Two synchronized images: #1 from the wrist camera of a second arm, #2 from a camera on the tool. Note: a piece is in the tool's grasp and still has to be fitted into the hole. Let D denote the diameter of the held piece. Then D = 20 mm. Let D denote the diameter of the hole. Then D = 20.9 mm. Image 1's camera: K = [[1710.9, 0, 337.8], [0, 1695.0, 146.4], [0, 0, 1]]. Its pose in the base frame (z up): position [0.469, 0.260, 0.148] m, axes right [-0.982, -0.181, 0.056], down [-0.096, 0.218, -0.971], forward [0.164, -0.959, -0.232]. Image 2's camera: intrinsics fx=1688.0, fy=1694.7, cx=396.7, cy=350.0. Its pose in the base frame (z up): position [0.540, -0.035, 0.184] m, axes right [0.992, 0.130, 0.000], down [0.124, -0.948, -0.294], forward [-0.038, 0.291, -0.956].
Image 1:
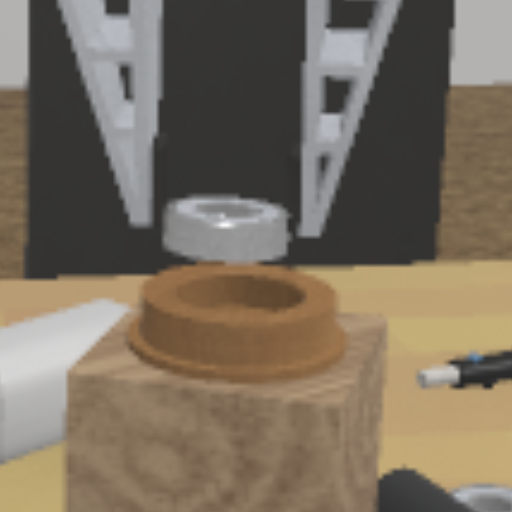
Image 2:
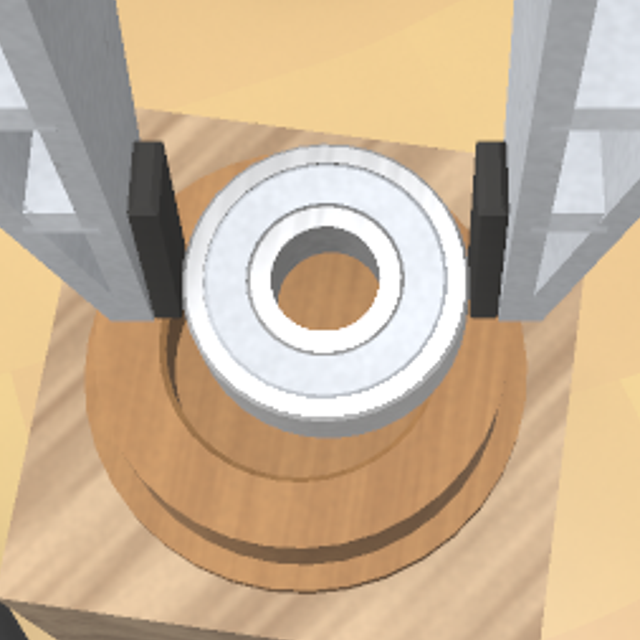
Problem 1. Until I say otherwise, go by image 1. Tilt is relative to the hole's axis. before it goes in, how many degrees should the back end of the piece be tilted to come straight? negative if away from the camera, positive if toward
+3°
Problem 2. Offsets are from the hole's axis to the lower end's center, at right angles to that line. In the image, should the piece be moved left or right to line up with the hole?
Right
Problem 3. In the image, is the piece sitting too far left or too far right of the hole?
Left
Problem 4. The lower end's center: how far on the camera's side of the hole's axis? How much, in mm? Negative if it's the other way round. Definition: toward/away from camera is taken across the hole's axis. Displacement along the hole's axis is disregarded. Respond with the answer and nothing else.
+0.3
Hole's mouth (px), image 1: [239, 291]
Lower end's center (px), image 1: [225, 246]
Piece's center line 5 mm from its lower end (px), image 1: [227, 216]
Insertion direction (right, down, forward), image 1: [-0.06, 0.97, 0.23]
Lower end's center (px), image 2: [330, 302]
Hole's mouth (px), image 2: [301, 342]
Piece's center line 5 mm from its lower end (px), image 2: [326, 283]
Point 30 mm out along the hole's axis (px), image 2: [273, 192]
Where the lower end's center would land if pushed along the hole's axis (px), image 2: [334, 335]
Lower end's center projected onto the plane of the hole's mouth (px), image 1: [223, 291]
